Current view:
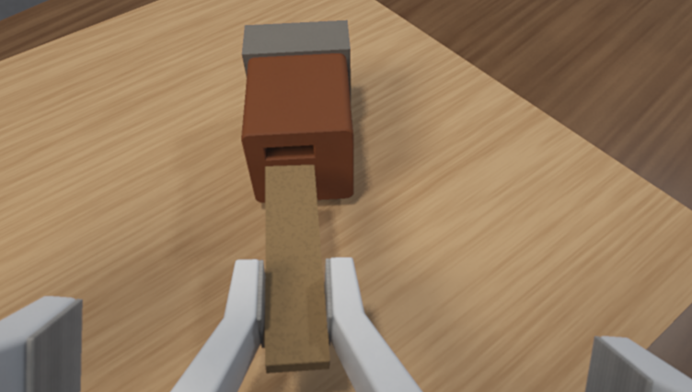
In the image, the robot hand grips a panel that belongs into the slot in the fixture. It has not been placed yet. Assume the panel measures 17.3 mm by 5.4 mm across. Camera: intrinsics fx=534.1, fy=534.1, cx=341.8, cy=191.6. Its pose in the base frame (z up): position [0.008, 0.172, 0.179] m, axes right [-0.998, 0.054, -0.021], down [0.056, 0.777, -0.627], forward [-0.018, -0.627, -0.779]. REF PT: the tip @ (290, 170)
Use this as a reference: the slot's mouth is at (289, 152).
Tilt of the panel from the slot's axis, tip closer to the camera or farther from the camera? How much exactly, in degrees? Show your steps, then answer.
If it were straight, the panel would be seen about 49° from end-on
It's seen about 46° from end-on
Its tail end leans 49 - 46 = 3° closer to the camera, so its tip points farther from the camera
So: 3° farther
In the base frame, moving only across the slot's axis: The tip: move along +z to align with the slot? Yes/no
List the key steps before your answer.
Move right ≈ -0.2 mm, along [-0.99, 0.00, -0.10]
Move farther from the camera ≈ -1.1 mm, along [0.10, 0.00, -0.99]
z: -0.2 × -0.1 + -1.1 × -0.99 = 1.1 mm
So: Yes
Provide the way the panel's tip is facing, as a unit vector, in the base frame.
[0.04, -1.00, -0.05]
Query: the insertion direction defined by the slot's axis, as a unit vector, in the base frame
[0.00, -1.00, 0.00]
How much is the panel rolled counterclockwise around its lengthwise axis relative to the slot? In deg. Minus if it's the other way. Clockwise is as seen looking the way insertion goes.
-4
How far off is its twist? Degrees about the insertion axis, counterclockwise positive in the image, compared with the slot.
-4
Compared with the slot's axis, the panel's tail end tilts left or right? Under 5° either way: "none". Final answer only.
none
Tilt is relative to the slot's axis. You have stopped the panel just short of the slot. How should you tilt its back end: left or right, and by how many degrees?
Left, 2°
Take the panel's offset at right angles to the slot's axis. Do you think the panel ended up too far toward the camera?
No
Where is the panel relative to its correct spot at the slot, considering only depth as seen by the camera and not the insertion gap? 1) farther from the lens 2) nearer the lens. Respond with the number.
1
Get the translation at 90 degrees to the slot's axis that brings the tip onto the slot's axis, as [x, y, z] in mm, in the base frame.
[0.1, 0.0, 1.1]
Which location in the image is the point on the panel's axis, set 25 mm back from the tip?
(292, 224)
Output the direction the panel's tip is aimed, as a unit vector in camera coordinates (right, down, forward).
[-0.09, -0.74, 0.66]
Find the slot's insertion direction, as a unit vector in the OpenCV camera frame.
[-0.05, -0.78, 0.63]
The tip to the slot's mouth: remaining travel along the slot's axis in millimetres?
7.7 mm
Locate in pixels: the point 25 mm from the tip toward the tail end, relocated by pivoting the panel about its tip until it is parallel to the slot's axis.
(289, 227)
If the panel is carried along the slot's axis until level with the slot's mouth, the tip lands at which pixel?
(290, 154)
